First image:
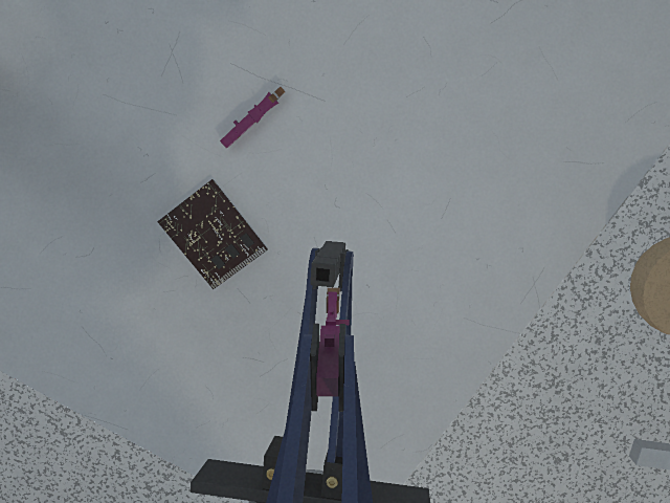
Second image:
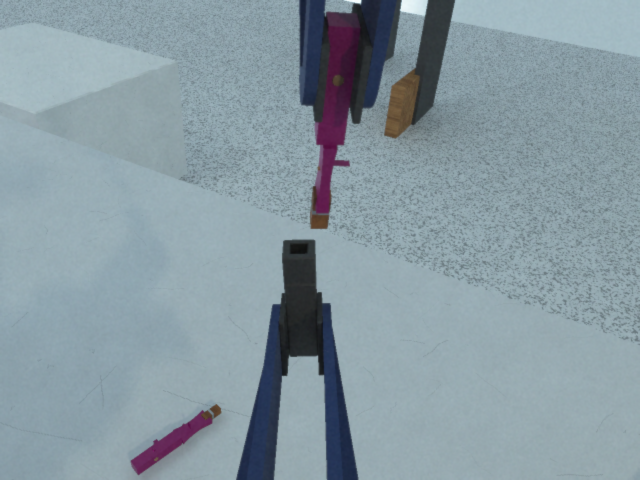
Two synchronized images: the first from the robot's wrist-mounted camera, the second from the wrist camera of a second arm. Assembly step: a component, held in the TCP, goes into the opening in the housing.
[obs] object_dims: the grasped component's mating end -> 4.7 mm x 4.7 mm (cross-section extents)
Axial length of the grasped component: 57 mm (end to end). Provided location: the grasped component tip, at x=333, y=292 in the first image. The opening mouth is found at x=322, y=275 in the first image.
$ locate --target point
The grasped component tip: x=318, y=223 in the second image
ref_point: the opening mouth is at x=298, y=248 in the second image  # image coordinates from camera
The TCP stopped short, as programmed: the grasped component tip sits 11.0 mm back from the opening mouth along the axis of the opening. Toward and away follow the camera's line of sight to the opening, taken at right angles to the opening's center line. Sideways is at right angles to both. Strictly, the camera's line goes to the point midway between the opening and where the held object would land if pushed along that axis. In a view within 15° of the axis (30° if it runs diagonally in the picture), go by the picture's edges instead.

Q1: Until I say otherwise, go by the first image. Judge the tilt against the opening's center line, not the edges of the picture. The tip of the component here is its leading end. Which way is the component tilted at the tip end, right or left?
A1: Left
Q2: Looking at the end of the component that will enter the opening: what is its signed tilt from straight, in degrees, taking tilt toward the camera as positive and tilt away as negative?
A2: 8°
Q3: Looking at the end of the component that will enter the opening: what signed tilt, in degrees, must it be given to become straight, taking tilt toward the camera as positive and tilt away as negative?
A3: -8°
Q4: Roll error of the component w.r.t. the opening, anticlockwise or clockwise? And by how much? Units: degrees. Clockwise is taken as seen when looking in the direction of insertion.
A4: 3 deg anticlockwise
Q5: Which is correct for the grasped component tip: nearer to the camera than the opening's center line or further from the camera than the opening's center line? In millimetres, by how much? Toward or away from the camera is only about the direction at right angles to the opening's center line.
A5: 1 mm further
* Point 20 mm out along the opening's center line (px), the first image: x=314, y=289
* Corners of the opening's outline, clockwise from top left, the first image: x=316, y=268, x=329, y=269, x=328, y=281, x=316, y=280
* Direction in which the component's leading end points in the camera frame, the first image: [0.02, -0.42, 0.91]
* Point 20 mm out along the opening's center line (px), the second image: x=295, y=189
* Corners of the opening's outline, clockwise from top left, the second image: x=290, y=243, x=307, y=243, x=307, y=253, x=290, y=253
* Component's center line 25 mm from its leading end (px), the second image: x=327, y=150
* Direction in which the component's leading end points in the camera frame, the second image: [-0.09, 0.69, 0.72]
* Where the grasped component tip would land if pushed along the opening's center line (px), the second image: x=319, y=254
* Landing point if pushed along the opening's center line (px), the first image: x=336, y=284
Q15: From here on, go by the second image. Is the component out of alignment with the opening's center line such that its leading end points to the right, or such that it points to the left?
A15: Left
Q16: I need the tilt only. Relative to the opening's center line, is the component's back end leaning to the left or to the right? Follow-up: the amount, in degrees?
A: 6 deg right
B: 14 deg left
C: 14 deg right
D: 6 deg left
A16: A
